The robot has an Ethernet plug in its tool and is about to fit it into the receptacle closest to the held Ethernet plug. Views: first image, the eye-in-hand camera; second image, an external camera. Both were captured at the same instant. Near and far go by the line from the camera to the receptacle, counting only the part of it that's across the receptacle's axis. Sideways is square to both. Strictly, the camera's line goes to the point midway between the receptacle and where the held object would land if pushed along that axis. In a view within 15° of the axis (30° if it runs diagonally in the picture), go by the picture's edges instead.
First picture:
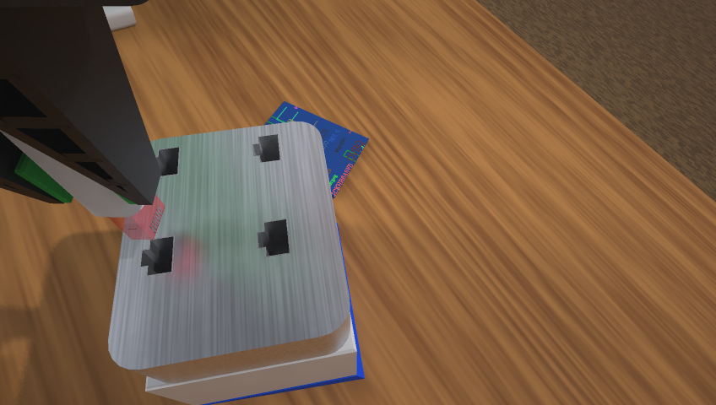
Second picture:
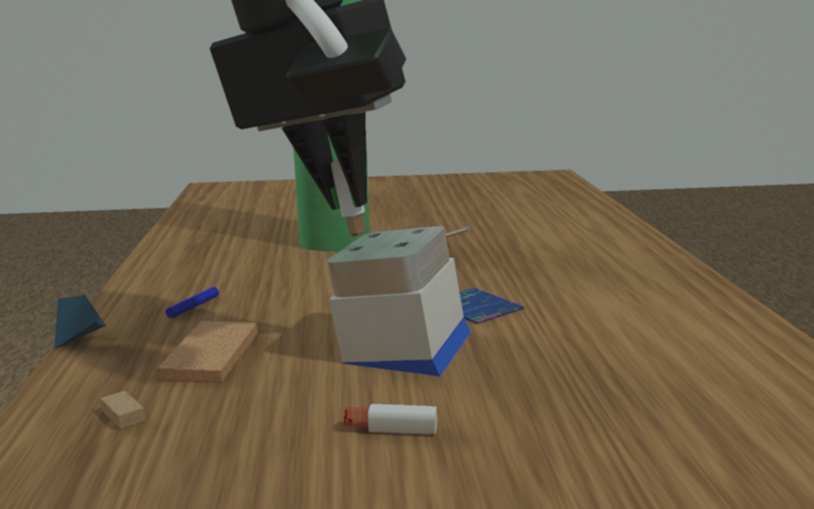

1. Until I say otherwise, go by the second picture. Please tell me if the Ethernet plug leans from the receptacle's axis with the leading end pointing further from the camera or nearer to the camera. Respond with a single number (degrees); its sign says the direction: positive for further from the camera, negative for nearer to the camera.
-2.3

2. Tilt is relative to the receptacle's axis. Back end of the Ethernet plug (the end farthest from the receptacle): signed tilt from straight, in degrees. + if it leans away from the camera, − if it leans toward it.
2.3°

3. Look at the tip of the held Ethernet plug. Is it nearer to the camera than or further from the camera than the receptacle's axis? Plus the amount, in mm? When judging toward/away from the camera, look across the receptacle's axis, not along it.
6.0 mm further

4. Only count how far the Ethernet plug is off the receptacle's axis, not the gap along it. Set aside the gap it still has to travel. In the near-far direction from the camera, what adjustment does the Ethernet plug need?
Move it nearer the camera.

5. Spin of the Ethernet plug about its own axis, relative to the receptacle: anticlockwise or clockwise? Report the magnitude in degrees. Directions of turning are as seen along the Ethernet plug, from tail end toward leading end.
12.4° clockwise

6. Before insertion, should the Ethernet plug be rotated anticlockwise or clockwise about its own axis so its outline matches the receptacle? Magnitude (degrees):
12.4° anticlockwise

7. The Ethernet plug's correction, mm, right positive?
-2.7 mm

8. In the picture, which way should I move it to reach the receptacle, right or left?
left

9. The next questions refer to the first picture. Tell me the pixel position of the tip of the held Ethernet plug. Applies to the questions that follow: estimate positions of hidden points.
(149, 222)

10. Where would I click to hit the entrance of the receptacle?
(160, 255)

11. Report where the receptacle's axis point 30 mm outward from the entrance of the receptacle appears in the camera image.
(111, 205)

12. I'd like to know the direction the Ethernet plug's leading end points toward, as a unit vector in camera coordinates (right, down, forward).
[0.03, 0.54, 0.84]

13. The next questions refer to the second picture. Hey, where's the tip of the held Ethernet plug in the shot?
(357, 234)

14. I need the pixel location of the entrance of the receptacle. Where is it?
(356, 248)

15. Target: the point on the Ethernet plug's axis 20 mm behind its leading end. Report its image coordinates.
(352, 207)

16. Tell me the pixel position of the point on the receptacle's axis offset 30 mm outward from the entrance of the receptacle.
(349, 209)

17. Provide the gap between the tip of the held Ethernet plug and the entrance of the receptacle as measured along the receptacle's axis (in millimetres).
9.4

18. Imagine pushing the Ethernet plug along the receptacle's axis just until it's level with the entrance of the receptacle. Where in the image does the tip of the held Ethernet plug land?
(360, 246)

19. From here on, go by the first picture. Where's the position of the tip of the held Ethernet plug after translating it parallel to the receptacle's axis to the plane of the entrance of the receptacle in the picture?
(161, 236)
